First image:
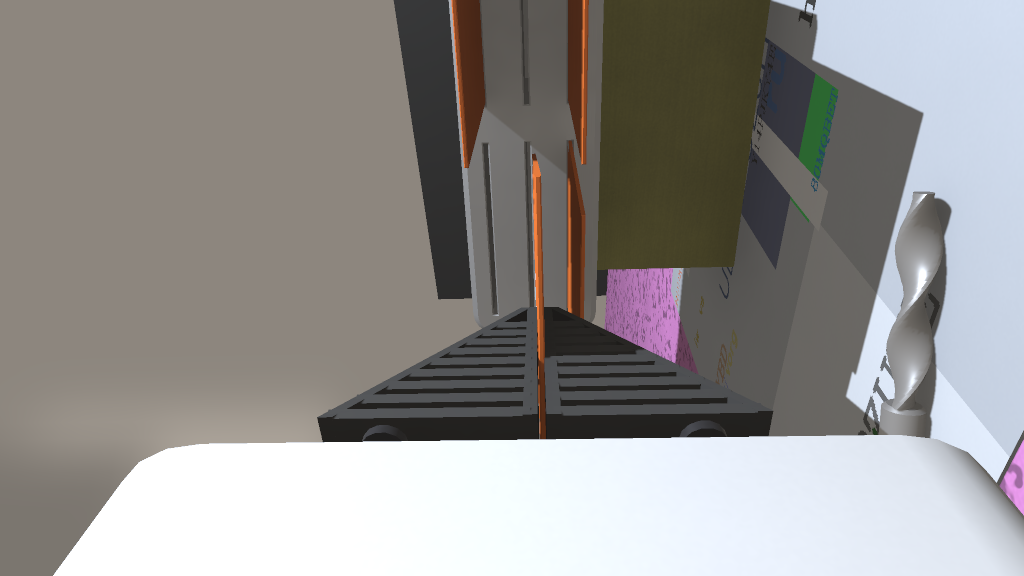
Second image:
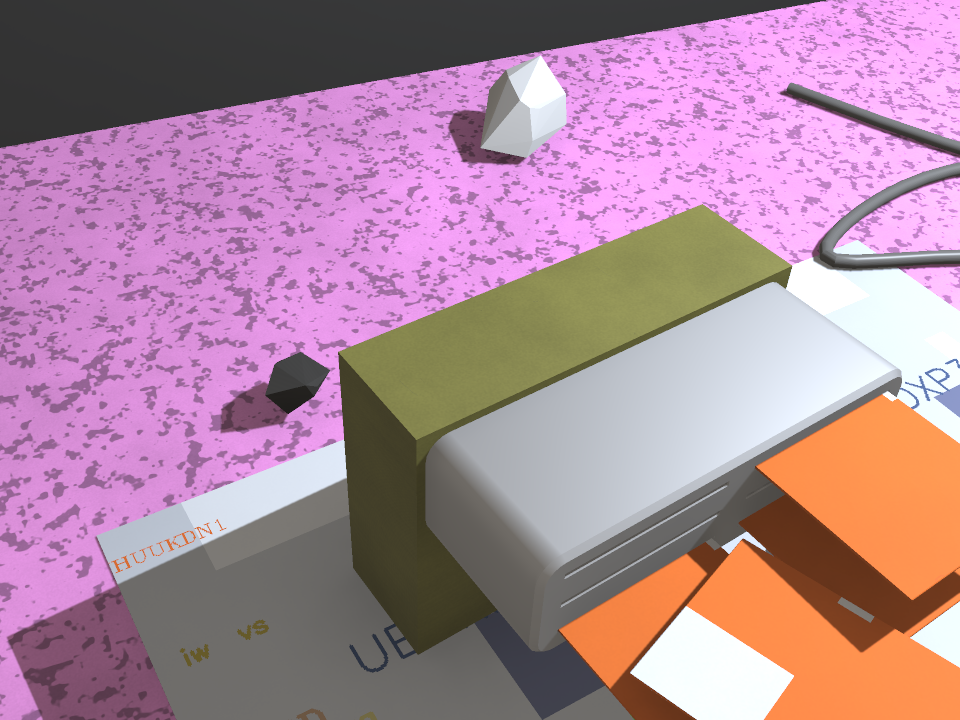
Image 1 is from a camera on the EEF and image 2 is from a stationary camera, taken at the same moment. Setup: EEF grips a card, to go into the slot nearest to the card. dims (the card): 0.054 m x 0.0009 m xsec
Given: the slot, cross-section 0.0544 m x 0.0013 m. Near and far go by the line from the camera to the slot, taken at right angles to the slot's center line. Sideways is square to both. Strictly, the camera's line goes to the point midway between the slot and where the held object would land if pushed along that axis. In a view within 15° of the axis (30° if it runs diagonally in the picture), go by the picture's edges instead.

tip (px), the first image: (536, 256)
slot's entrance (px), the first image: (530, 234)
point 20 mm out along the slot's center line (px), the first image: (530, 265)
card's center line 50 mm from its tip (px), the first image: (538, 303)
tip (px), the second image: (689, 602)
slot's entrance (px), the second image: (644, 556)
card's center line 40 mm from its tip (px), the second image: (834, 696)
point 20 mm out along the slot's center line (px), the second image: (697, 610)
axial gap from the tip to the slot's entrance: 16 mm
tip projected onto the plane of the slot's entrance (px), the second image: (646, 559)
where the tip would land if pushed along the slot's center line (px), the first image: (535, 231)
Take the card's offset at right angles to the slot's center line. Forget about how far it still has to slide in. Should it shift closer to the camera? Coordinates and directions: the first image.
No
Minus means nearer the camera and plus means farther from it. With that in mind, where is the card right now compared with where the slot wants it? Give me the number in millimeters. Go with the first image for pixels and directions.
-1 mm
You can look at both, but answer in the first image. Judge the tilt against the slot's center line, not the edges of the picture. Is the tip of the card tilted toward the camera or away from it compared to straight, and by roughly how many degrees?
Away from the camera, 15.4°
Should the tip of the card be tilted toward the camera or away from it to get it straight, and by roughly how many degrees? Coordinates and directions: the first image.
Toward the camera, 15.4°
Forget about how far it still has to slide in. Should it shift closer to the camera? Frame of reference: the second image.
Yes
